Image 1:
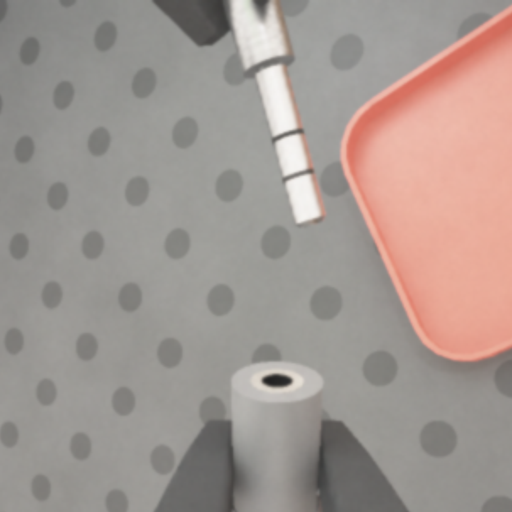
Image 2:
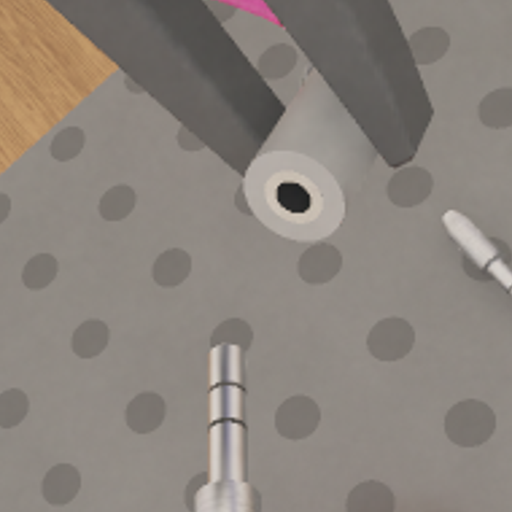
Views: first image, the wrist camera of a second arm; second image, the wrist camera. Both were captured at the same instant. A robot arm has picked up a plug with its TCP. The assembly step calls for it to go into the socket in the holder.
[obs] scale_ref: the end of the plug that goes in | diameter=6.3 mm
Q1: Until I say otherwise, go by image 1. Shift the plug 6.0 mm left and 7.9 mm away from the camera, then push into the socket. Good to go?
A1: Not yet. That move goes the wrong way. Tilt the plug's tail end 17° right and 16° toward the camera, pivoting on its tip. Shift the plug 6.0 mm left and 7.9 mm toward the camera. Then guide it straight in.
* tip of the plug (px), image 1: [311, 224]
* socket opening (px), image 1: [277, 380]
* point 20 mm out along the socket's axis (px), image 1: [278, 288]
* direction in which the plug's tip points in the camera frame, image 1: [0.28, 0.94, 0.19]
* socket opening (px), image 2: [293, 197]
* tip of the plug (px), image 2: [227, 352]
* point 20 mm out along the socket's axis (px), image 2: [250, 268]
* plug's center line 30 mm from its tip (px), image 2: [228, 498]
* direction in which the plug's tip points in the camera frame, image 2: [0.00, -0.82, 0.57]
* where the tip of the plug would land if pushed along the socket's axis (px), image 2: [291, 240]
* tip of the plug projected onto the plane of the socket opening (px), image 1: [305, 365]
